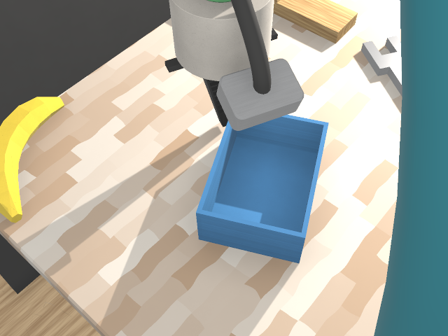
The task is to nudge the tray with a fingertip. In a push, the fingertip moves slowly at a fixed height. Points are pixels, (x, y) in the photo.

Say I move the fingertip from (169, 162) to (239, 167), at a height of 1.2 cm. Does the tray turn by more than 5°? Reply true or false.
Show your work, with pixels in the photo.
In the photo, it goes mostly right.
The center of mass is at (264, 183).
The push's line passes above the center of mass.
Pushing right, above the center of mass, turns it clockwise.
Answer: true
